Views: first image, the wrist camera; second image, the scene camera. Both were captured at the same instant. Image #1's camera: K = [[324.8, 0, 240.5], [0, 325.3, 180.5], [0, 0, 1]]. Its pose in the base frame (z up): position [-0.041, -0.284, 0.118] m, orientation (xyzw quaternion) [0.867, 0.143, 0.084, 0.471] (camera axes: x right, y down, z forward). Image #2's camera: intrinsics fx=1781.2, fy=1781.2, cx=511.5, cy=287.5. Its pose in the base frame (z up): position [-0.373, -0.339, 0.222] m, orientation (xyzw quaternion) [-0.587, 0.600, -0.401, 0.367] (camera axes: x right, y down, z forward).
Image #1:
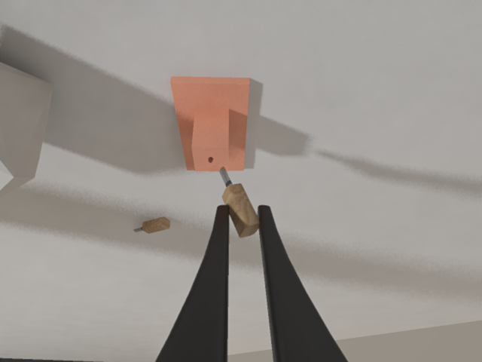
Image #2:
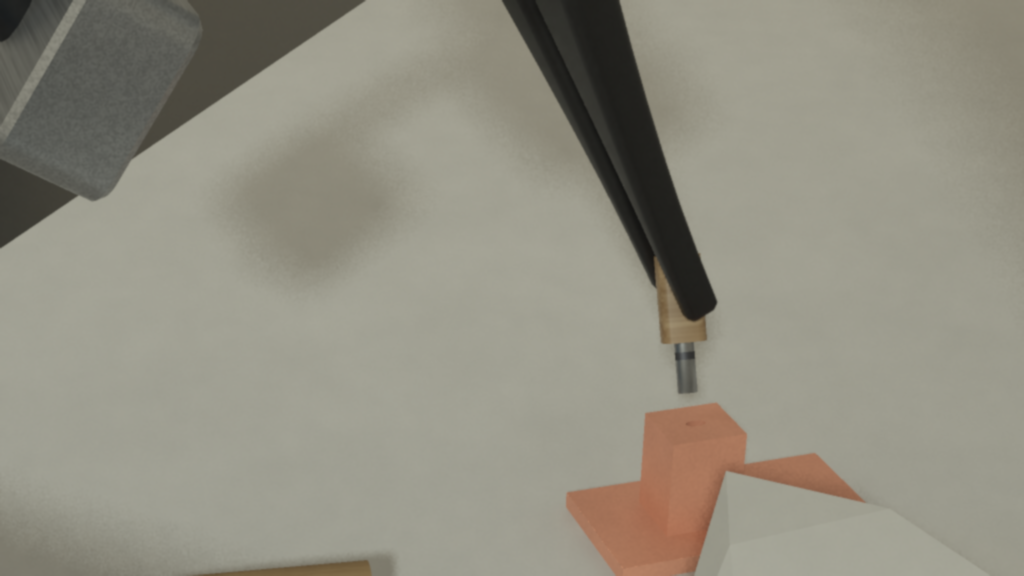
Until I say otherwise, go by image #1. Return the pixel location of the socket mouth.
[210, 160]
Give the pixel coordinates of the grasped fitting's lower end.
[221, 169]
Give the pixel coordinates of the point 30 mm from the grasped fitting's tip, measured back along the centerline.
[248, 226]
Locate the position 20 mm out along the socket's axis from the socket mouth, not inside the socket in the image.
[209, 197]
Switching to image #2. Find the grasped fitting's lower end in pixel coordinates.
[687, 392]
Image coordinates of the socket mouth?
[695, 423]
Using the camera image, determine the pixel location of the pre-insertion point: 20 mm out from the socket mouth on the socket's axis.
[702, 345]
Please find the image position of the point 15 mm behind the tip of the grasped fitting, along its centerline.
[682, 328]
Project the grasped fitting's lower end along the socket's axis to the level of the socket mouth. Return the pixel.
[686, 413]
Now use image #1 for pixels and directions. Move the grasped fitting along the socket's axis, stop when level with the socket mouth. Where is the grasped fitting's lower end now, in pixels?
[222, 160]
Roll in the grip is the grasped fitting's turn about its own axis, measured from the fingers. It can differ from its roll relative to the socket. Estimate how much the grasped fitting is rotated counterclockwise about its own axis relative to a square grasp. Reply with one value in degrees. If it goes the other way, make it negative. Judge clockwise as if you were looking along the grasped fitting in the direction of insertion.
-17
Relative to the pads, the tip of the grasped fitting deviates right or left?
left
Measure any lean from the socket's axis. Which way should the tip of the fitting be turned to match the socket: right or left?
Right
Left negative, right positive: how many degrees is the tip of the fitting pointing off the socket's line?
-22°
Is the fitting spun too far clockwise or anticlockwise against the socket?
clockwise
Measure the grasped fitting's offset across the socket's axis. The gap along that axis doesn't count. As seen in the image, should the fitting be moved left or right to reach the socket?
Left
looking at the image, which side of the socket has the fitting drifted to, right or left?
right
